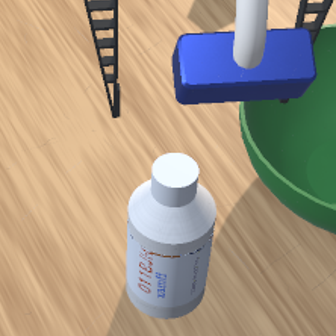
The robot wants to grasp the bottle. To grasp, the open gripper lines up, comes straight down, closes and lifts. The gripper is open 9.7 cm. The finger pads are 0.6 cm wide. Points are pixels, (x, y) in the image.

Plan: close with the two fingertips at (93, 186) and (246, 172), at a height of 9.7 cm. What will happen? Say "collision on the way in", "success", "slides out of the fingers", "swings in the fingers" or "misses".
slides out of the fingers
